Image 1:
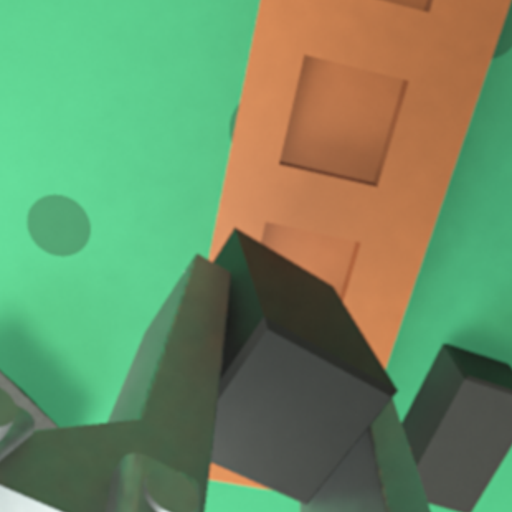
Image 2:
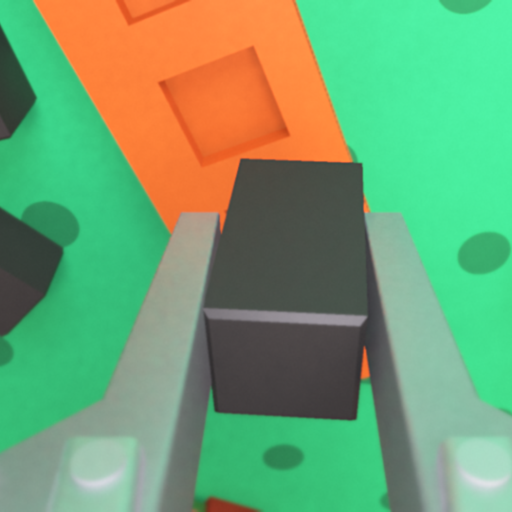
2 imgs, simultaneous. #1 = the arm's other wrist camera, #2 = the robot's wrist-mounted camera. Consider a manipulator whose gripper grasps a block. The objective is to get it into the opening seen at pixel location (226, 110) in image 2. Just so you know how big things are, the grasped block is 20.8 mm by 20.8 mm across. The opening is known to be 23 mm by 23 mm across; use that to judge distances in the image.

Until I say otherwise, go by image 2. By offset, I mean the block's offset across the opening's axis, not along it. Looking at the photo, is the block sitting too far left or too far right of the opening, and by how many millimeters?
Too far right, 15 mm
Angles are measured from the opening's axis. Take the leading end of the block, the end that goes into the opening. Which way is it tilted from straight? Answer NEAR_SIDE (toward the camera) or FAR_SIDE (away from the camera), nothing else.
NEAR_SIDE
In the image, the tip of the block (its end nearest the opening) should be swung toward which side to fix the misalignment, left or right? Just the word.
left
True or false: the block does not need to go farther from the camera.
True
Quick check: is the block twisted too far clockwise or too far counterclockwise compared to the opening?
clockwise
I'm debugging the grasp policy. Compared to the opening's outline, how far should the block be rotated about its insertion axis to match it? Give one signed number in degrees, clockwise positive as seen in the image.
-20°
